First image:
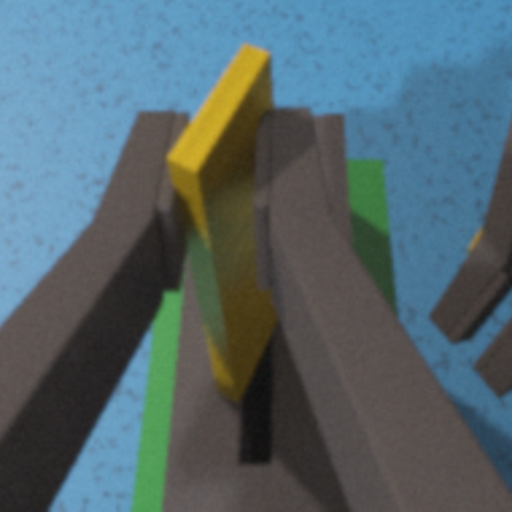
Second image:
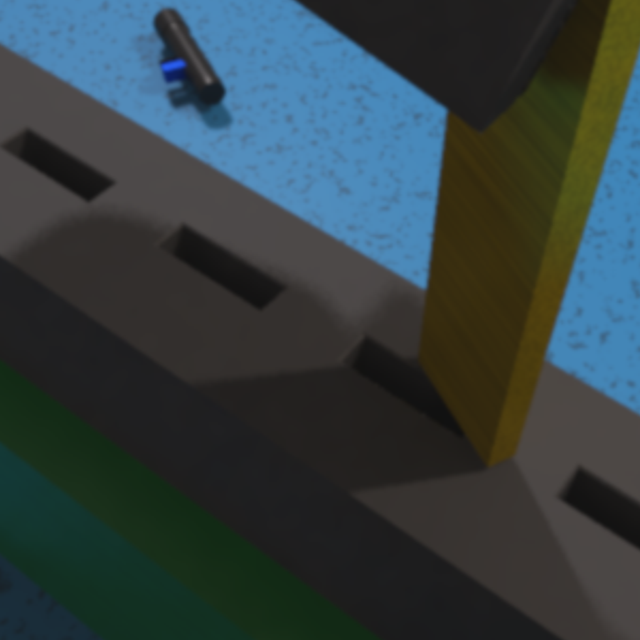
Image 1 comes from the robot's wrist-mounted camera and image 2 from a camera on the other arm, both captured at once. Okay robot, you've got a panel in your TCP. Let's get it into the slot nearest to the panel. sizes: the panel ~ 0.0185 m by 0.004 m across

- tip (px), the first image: (253, 345)
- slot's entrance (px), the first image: (257, 395)
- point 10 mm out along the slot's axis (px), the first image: (254, 373)
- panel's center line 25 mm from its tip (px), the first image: (245, 283)
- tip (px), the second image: (464, 407)
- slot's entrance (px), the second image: (411, 384)
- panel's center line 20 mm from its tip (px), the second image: (485, 305)
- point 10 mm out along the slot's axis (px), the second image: (417, 336)
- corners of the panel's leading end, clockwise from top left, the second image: (417, 361), (443, 351), (515, 456), (487, 468)
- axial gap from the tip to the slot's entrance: 0.6 mm
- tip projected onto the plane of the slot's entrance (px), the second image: (464, 409)
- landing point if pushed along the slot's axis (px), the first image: (253, 346)
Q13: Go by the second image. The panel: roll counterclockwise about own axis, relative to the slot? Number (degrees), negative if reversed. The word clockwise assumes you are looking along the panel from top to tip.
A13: -26
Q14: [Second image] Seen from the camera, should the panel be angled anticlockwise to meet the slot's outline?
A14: Yes
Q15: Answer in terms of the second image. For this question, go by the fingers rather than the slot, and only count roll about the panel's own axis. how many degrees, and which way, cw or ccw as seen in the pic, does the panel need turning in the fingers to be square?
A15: 26° ccw
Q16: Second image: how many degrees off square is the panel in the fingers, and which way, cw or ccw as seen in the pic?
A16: 26° cw
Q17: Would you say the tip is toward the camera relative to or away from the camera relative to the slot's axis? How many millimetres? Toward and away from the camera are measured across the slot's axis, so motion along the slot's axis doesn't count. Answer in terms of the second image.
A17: 2.8 mm toward
